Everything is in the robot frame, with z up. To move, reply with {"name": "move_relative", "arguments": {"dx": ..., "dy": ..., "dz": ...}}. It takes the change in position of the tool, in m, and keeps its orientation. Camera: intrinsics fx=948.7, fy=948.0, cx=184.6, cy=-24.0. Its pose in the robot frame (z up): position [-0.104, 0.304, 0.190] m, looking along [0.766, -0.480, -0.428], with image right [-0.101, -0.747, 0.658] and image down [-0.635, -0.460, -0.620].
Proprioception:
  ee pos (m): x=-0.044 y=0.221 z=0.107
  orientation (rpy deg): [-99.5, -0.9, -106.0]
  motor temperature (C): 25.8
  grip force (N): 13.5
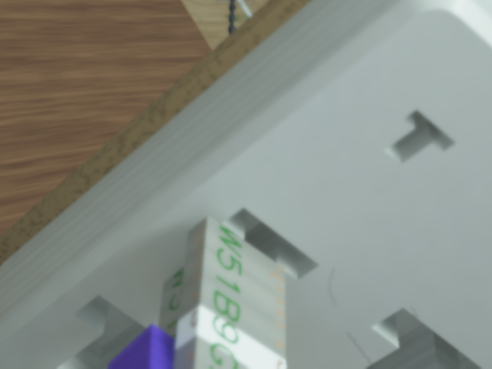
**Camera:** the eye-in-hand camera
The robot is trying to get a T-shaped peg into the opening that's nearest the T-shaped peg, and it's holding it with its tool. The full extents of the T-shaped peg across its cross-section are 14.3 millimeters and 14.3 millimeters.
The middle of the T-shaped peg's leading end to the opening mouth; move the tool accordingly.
{"name": "move_relative", "arguments": {"dx": 0.000, "dy": -0.003, "dz": 0.004}}
